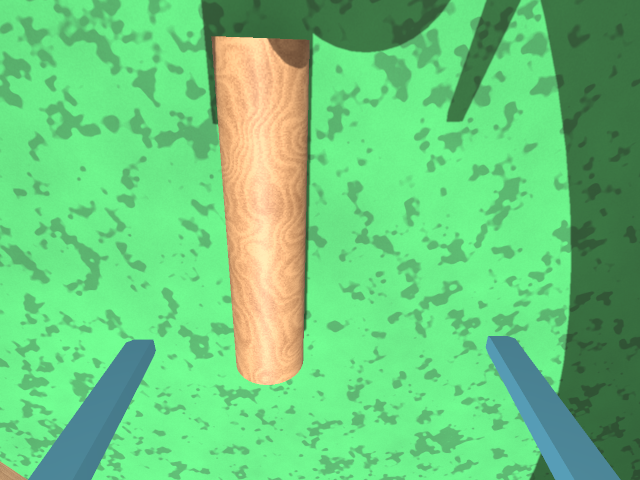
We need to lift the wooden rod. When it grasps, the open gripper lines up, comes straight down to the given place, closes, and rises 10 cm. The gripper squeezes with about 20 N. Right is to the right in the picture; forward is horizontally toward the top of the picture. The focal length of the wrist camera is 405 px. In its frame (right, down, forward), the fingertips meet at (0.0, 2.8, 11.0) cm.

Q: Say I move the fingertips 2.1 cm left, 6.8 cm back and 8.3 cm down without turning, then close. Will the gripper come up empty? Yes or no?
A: No
